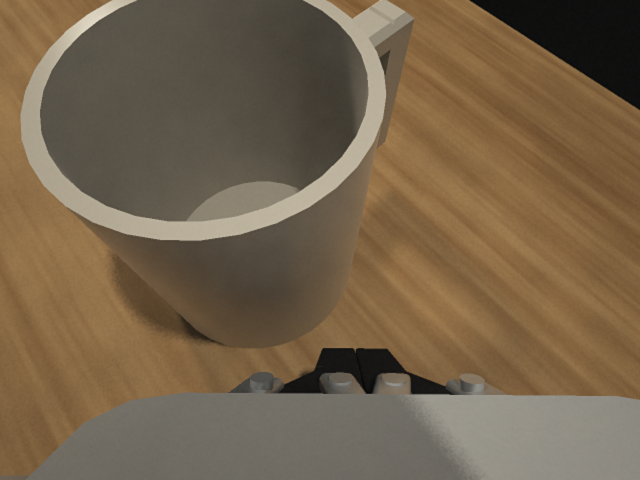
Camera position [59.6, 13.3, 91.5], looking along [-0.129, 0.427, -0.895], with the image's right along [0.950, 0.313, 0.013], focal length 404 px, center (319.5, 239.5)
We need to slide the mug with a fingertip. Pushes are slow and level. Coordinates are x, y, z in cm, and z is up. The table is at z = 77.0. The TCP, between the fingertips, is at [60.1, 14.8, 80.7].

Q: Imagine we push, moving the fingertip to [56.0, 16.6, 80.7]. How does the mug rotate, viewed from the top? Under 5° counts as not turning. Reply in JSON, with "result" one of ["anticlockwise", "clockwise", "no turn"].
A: {"result": "clockwise"}

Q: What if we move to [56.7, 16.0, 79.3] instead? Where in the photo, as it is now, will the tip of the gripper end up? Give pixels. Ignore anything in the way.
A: [255, 315]

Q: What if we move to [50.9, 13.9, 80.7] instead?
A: [20, 307]

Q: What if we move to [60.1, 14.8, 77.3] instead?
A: [345, 398]

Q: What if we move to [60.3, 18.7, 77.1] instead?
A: [377, 295]
